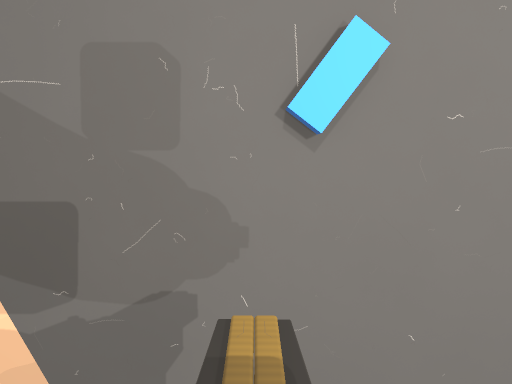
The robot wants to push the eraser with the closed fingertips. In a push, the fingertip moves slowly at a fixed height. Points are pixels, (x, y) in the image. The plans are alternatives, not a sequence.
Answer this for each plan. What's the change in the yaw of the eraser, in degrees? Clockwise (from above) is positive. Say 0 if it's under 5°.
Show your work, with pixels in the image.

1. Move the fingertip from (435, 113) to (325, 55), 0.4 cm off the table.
Center of mass: (335, 78)
Looking along the push, its line passes 0.8 cm right of the center of mass.
Pushing on the right turns it counterclockwise.
Answer: -53

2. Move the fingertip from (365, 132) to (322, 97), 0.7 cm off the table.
Center of mass: (335, 78)
Looking along the push, its line passes 1.2 cm left of the center of mass.
Pushing on the left turns it clockwise.
Answer: 38
